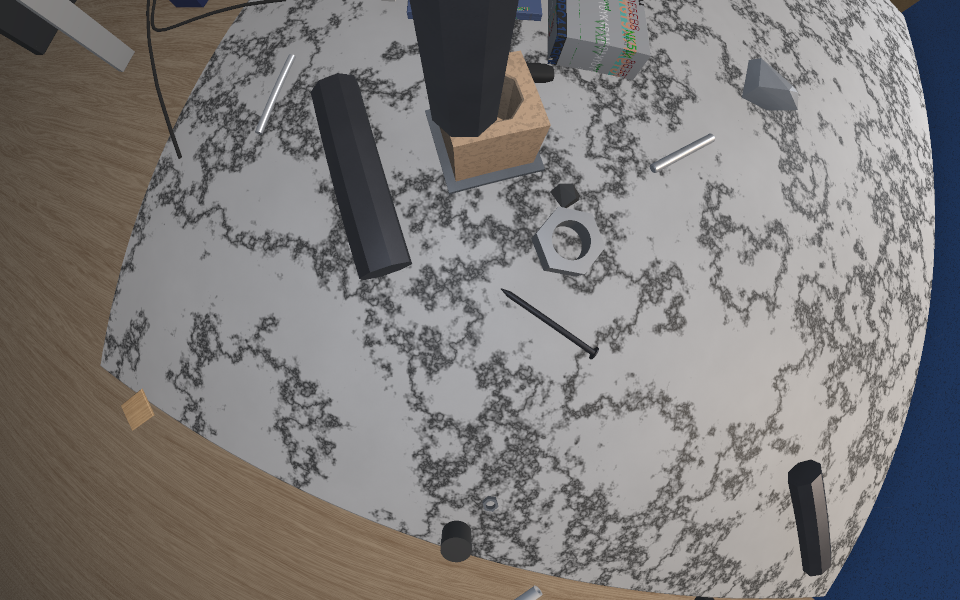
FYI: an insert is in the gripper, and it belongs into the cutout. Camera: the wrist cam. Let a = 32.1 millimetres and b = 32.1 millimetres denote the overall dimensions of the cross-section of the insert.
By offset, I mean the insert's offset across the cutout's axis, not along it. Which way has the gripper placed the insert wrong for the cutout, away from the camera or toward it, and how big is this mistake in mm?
Toward the camera, 15.0 mm.
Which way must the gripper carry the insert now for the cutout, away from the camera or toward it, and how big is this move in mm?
Away from the camera, 15.0 mm.
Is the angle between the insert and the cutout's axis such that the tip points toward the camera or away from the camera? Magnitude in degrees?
Away, 2°
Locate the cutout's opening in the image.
[489, 94]
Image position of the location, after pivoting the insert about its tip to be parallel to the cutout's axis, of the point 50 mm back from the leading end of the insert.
[464, 51]
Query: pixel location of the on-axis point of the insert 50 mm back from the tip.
[464, 54]
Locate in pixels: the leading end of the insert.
[464, 108]
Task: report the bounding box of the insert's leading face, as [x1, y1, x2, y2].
[432, 81, 496, 136]
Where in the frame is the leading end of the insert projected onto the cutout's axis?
[490, 85]
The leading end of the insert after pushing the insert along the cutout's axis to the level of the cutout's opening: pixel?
[464, 117]
